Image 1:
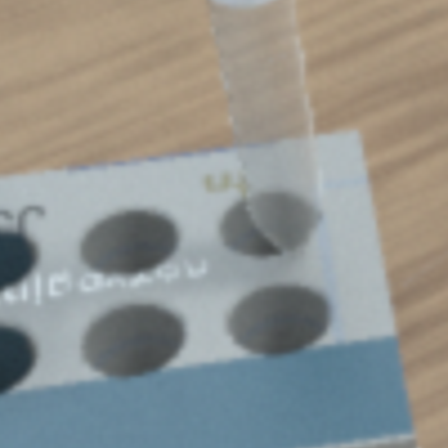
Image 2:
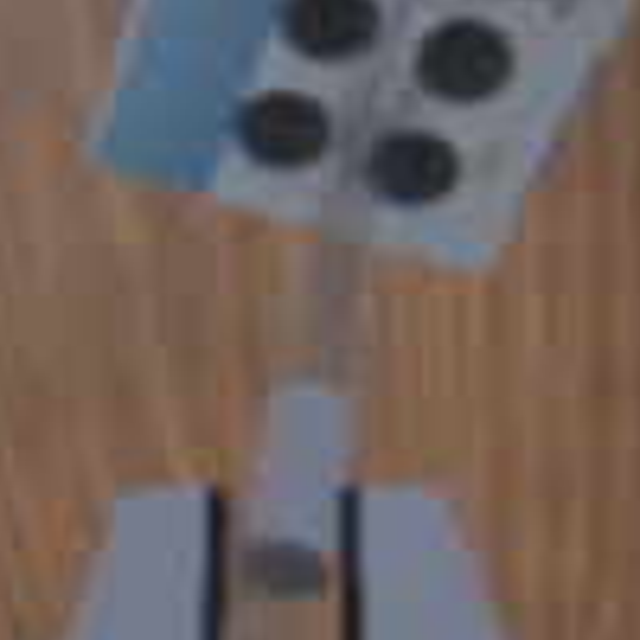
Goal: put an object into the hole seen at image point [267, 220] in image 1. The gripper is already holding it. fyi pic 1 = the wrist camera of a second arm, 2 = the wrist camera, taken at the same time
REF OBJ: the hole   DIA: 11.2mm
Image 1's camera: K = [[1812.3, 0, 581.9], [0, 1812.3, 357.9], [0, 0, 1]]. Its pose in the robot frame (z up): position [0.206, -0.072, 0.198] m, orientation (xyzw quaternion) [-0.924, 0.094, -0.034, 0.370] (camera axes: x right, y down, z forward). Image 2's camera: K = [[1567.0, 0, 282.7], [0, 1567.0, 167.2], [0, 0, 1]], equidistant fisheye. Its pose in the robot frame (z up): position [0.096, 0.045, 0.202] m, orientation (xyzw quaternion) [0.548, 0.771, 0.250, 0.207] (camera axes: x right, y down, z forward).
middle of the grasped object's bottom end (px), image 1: (295, 252)
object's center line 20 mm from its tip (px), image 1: (273, 126)
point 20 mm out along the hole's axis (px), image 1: (242, 83)
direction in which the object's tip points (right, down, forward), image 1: [-0.01, 0.61, 0.79]
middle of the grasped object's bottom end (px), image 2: (354, 174)
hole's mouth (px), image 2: (412, 170)
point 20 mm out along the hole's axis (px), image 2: (416, 285)
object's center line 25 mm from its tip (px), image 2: (329, 313)
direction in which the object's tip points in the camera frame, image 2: [0.14, -0.58, 0.80]
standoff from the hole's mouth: 0.3 mm
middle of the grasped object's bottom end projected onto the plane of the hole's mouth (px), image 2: (354, 173)
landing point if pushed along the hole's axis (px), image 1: (295, 253)
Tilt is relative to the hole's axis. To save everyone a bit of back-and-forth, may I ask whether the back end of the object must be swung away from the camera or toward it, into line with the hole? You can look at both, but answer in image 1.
Away
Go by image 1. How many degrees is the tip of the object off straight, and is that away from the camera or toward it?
6°, away from the camera
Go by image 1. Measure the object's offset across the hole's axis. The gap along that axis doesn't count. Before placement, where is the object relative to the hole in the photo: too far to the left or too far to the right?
It's too far to the right.
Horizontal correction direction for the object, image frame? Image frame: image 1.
left
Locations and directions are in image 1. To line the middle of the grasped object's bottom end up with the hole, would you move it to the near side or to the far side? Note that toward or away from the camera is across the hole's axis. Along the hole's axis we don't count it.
far side
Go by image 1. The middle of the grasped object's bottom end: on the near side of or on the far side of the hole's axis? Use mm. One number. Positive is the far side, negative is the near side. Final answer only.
-6.3
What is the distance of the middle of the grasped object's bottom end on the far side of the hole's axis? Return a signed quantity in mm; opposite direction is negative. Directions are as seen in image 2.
0.3
